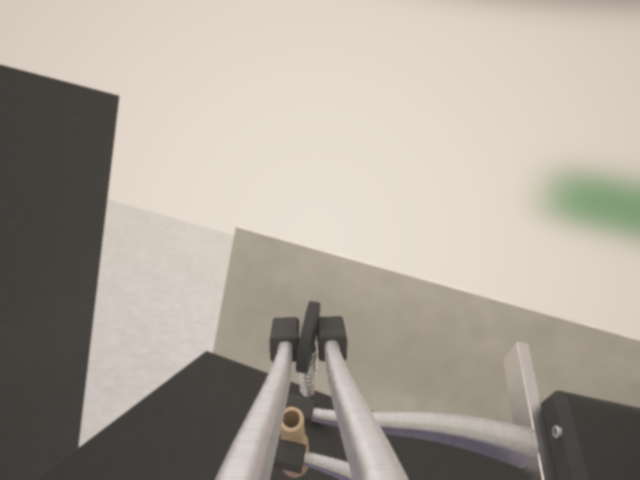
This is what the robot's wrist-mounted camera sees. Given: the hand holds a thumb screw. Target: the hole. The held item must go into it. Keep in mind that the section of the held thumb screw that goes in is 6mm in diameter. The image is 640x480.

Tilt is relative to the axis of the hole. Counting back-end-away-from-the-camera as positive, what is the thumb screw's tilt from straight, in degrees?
-3 degrees
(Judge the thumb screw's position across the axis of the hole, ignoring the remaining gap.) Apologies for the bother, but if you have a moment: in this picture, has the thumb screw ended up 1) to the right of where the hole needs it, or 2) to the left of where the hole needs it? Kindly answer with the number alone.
1
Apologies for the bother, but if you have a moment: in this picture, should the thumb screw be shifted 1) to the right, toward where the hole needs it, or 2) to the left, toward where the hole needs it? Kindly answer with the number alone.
2
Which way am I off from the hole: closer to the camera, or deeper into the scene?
Deeper into the scene.
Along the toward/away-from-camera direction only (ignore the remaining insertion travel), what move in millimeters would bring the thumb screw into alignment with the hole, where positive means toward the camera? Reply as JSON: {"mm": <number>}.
{"mm": 7.3}
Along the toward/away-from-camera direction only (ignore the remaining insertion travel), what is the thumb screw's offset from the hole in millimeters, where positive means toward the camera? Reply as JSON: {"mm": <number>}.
{"mm": -7.3}
